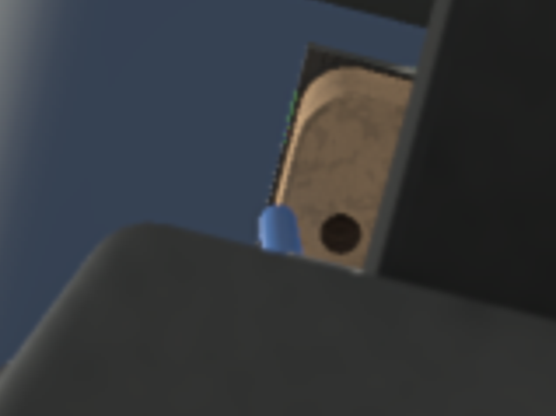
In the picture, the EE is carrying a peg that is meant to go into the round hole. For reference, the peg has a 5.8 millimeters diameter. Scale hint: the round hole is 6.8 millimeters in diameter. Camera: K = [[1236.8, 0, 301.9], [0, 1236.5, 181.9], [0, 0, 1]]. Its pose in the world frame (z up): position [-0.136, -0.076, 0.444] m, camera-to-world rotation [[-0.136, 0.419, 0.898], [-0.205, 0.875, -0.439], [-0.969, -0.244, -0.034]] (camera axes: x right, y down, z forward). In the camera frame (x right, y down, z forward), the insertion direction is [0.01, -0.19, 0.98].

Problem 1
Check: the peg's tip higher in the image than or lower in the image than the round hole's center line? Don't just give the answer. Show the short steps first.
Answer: Tip at (278, 221), round hole at (340, 234)
Gap along the axis ≈ 3.9 mm
Pushed straight in, it lands at (279, 216)
Its miss has a component of 17.4 px toward the top of the picture
Scale that way ≈ 6.06 px/mm
Offset = 17.4 / 6.06 = 2.9 mm
Answer: higher
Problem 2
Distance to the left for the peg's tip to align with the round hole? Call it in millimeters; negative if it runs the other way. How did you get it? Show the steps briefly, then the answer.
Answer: Tip at (278, 221), round hole at (340, 234)
Gap along the axis ≈ 3.9 mm
Pushed straight in, it lands at (279, 216)
Its miss has a component of 61.1 px to the left
Scale that way ≈ 6.22 px/mm
Offset = 61.1 / 6.22 = 9.8 mm
Answer: -9.8
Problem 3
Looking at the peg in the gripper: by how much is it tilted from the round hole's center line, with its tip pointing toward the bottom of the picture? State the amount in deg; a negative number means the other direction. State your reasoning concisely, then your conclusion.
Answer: Tip at (278, 221)
10 mm back along its center line: (280, 237)
If it were straight, that would be at (276, 236)
The difference has a component of 0.6 px toward the bottom of the picture
At about 6.5 px/mm, that's 0.6 / 6.5 = 0.1 mm
Its back end leans asin(0.1 / 10) = 1° that way, so its tip points toward the top of the picture
Answer: -1
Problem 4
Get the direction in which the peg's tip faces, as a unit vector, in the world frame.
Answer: [0.80, -0.60, 0.06]
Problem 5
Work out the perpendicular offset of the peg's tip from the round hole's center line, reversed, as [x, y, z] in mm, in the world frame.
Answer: [0.2, 0.3, -10.2]
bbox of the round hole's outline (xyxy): [319, 213, 361, 254]
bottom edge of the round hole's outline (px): (340, 254)
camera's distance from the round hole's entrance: 19.9 cm
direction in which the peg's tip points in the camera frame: [-0.05, -0.20, 0.98]
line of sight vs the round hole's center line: 13 deg
